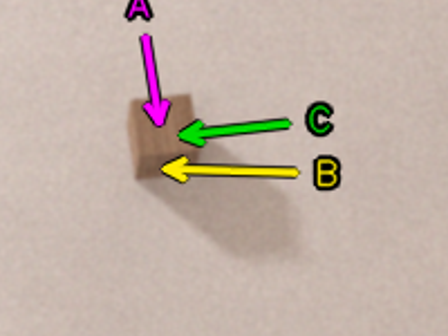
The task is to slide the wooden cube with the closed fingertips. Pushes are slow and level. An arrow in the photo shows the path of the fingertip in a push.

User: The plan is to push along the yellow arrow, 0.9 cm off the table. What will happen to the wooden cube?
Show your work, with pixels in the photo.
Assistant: The push goes from [295, 172] to [166, 169].
In the photo, it goes mostly left.
The center of mass is at [162, 137].
The push's line passes below the center of mass.
Pushing left, below the center of mass, turns it clockwise.
Answer: It slides, and turns clockwise by about 30° (seen from above).
